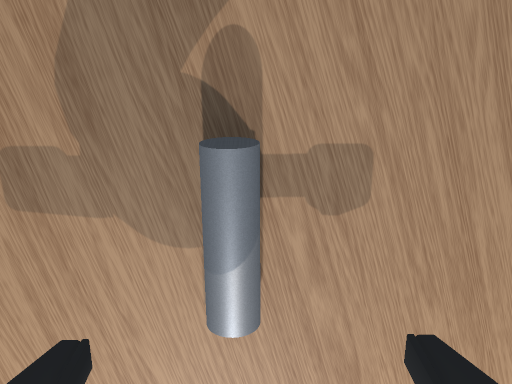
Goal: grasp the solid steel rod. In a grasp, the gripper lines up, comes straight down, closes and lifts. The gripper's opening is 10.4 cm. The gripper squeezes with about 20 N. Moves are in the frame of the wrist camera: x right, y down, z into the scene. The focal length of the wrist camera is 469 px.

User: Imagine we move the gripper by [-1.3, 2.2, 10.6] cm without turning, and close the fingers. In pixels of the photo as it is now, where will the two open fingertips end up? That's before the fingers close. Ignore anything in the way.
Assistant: [135, 326] and [322, 324]

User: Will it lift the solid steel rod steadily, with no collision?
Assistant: No.
